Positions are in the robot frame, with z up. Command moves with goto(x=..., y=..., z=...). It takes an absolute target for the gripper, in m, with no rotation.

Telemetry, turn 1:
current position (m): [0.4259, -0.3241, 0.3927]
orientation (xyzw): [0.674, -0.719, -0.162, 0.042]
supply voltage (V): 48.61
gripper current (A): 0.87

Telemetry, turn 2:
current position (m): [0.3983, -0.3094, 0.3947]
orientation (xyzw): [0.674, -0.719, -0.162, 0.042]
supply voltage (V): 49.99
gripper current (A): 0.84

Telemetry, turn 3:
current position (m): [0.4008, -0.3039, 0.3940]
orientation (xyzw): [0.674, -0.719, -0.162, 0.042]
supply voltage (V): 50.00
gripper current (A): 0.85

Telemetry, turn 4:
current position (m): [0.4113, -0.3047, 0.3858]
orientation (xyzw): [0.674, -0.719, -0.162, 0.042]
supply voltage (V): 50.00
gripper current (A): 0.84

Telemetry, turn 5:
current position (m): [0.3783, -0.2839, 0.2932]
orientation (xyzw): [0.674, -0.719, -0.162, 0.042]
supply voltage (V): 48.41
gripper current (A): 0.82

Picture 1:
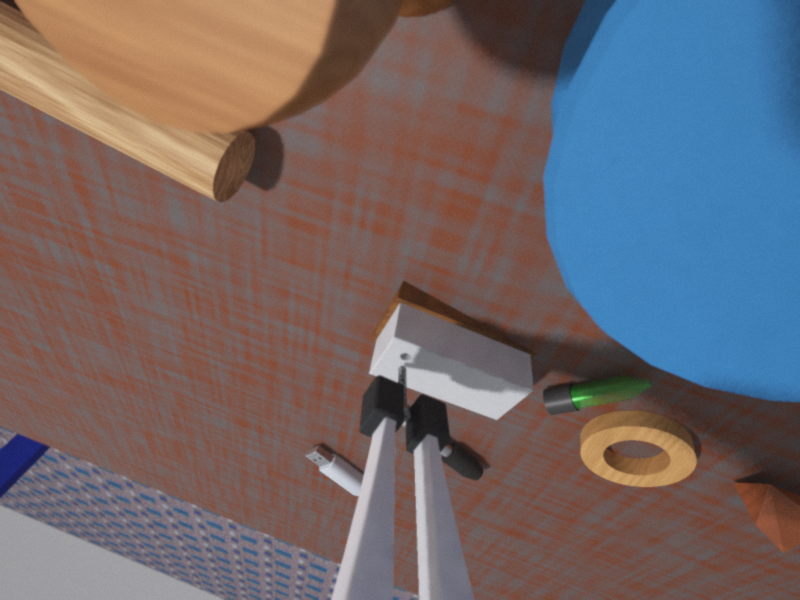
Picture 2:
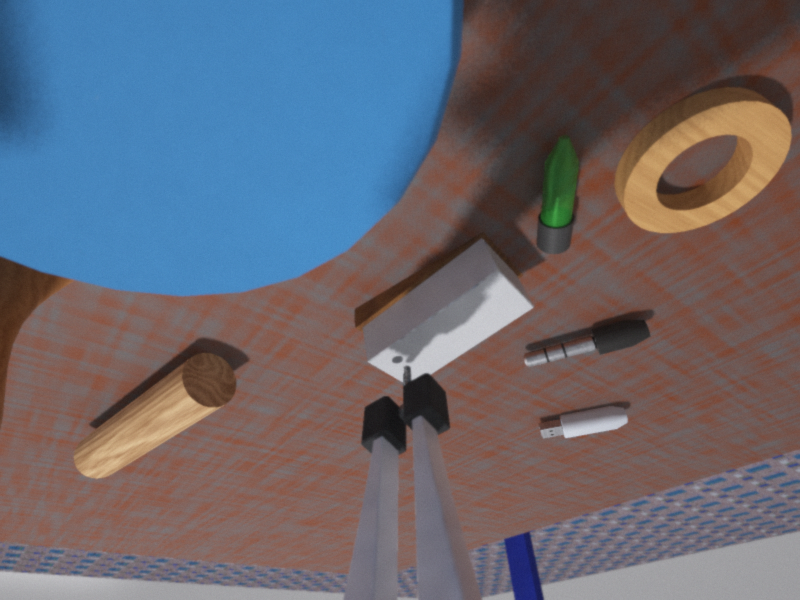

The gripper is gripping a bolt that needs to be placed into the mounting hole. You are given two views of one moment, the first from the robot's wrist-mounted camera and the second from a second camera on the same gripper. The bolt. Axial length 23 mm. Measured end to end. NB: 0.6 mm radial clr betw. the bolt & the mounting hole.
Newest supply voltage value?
48.41 V
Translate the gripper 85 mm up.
goto(x=0.3783, y=-0.2839, z=0.3782)
